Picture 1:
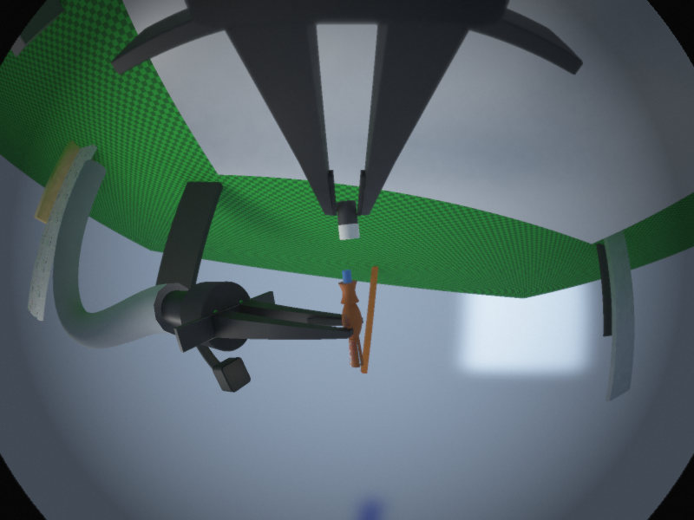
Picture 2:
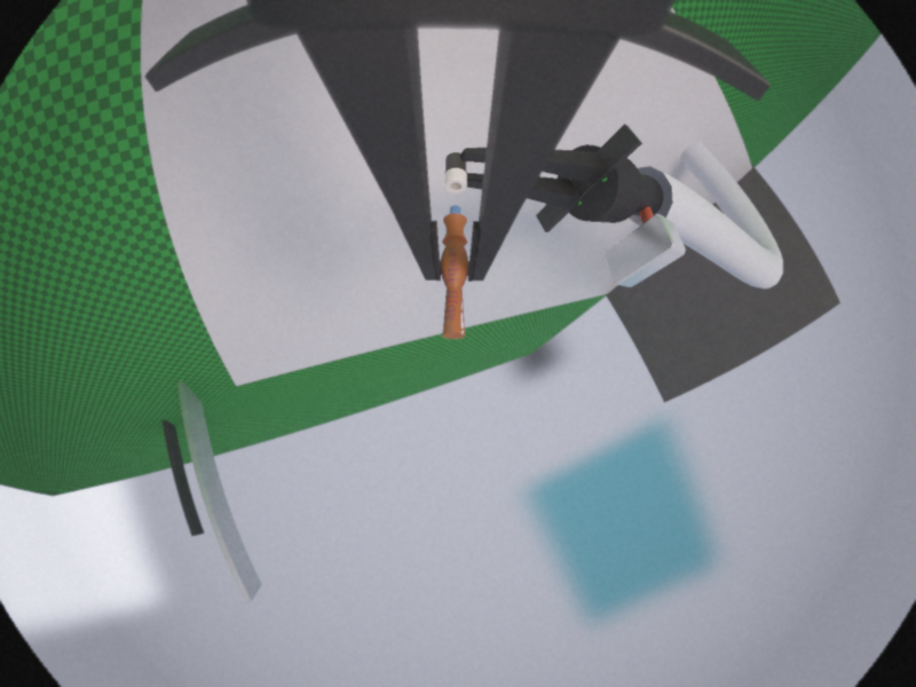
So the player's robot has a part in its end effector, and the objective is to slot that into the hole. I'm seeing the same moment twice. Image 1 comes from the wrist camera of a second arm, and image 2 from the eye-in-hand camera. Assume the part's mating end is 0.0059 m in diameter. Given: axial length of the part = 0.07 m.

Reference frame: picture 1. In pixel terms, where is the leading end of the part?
(346, 270)
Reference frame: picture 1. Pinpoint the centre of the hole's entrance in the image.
(349, 238)
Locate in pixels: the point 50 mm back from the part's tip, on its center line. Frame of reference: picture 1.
(354, 339)
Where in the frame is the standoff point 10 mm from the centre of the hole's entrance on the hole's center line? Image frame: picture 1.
(351, 254)
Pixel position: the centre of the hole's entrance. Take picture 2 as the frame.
(455, 186)
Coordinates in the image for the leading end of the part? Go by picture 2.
(455, 208)
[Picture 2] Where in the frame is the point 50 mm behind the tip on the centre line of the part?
(454, 293)
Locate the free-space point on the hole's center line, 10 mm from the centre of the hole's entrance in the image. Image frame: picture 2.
(455, 199)
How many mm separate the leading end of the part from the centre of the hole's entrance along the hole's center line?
20.4 mm
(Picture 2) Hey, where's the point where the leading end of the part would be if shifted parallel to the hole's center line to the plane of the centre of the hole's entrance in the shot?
(455, 180)
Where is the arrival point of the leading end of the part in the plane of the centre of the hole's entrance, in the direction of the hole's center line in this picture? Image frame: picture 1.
(342, 239)
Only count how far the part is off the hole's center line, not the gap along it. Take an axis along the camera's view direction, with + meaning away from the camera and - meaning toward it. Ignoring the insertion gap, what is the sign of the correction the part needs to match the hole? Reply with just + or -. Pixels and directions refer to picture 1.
-
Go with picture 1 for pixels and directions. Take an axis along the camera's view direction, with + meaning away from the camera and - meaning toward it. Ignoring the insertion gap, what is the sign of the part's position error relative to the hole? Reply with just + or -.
+
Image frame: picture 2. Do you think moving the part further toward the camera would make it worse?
Yes
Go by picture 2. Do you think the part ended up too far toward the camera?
Yes
